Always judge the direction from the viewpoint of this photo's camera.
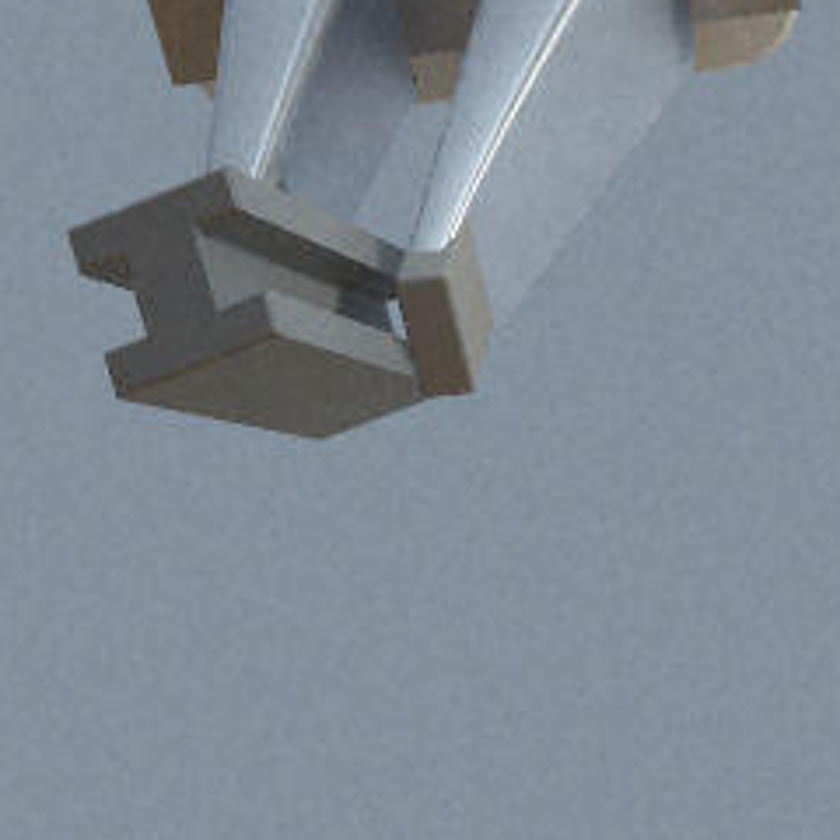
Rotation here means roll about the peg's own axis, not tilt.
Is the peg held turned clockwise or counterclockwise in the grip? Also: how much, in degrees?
Counterclockwise, 15 degrees
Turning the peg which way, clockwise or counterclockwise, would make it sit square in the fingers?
Clockwise
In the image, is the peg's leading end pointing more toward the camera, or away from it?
Toward
